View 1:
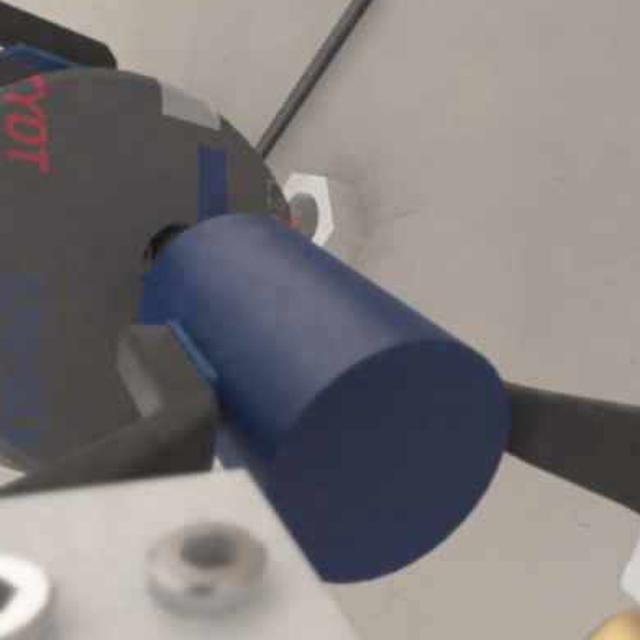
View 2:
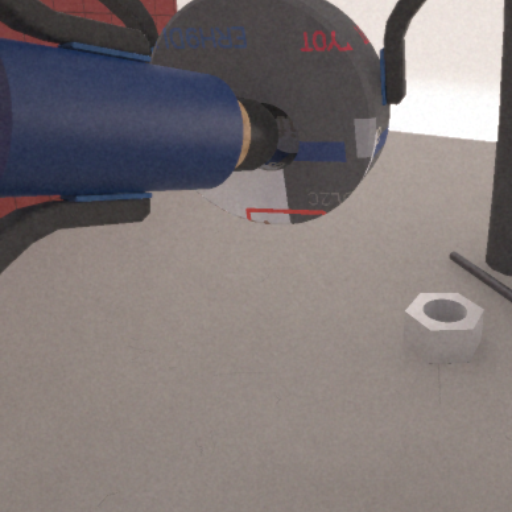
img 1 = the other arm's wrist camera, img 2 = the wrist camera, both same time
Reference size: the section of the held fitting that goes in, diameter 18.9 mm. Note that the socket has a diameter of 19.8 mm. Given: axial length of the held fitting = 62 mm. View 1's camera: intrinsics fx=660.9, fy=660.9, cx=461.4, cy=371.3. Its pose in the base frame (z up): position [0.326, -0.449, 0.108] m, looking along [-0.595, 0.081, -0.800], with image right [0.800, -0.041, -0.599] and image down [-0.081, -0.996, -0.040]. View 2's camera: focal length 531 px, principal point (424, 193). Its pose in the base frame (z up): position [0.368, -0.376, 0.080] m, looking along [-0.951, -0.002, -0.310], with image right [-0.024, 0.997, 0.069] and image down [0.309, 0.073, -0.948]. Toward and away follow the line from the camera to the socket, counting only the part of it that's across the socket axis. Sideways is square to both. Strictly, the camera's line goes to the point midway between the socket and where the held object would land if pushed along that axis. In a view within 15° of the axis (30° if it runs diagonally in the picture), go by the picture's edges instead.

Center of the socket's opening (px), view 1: (194, 279)
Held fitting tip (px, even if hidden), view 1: (206, 271)
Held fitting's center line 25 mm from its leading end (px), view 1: (262, 328)
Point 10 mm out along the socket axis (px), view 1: (232, 278)
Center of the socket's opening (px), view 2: (265, 137)
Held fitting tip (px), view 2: (258, 135)
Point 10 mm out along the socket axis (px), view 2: (248, 148)
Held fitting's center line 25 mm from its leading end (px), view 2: (173, 130)
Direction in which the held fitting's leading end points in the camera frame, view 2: [0.50, -0.04, 0.86]
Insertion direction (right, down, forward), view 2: [0.17, -0.37, 0.91]
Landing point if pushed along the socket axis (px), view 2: (268, 129)
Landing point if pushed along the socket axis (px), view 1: (182, 272)
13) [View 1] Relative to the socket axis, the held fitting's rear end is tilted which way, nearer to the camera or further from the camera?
Nearer
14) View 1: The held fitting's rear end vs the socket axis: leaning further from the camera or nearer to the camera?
Nearer
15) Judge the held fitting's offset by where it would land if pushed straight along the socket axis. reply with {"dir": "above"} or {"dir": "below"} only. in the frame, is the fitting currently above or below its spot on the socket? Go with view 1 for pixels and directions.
{"dir": "above"}
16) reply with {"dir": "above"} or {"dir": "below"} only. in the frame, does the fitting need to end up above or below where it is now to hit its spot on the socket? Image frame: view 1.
{"dir": "below"}
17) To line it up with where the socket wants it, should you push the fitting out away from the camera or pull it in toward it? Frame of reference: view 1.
Push out
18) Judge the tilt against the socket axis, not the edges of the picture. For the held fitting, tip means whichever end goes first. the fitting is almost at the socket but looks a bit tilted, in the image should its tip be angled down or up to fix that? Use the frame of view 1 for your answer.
its tip should be angled down.
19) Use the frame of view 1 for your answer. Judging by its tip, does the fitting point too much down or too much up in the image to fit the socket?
up
